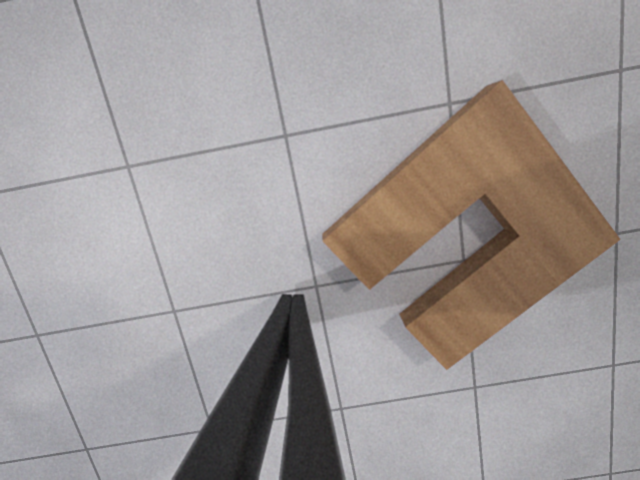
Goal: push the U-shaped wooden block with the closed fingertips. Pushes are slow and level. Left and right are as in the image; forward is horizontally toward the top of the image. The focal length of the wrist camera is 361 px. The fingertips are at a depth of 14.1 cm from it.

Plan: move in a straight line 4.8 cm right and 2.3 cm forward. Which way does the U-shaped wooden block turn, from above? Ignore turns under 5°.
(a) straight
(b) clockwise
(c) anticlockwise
a

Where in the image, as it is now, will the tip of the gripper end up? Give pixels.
[420, 257]

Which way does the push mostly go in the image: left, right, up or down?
right

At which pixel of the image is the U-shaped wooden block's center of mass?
[472, 230]
